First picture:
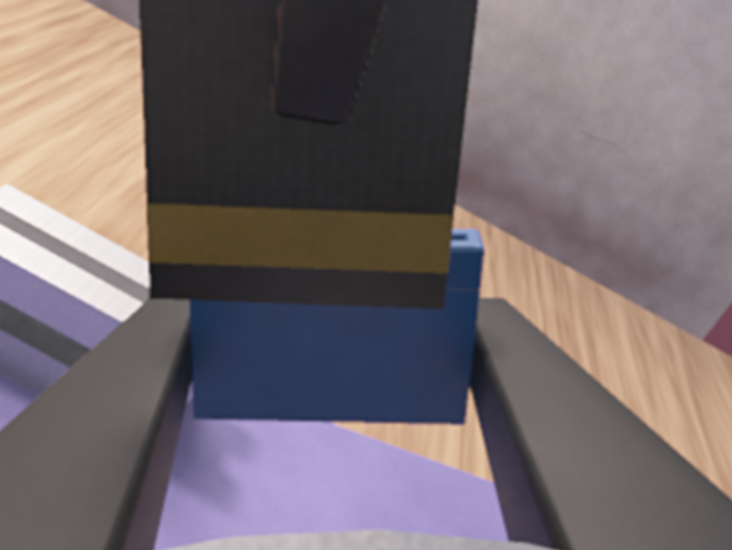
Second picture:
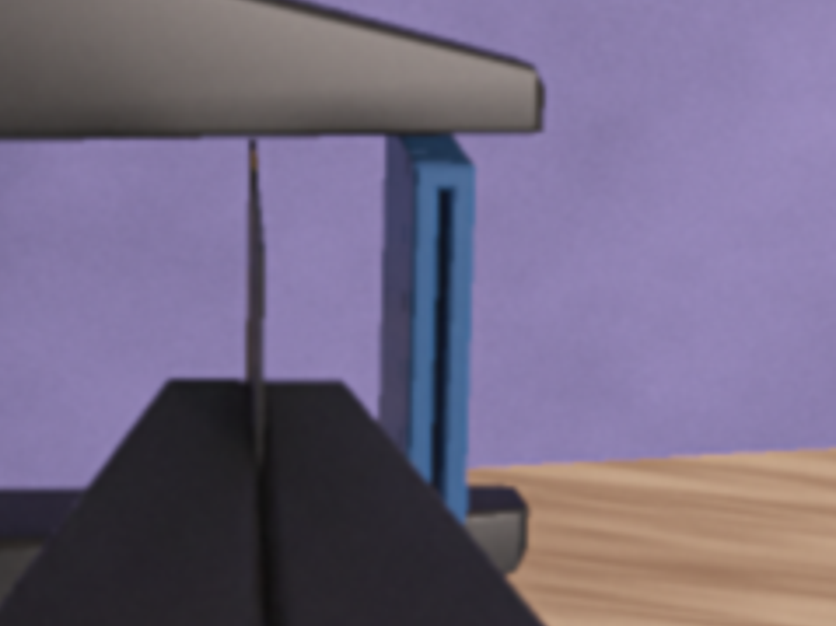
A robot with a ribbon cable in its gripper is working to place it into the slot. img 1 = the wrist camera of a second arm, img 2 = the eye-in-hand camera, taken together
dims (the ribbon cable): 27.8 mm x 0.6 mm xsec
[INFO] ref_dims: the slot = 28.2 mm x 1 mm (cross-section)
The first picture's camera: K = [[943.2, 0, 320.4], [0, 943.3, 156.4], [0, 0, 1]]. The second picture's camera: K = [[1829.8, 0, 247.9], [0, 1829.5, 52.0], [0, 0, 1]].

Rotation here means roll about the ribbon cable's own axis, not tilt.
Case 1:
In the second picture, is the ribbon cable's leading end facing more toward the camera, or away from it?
Away
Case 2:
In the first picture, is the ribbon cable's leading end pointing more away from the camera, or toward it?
Away
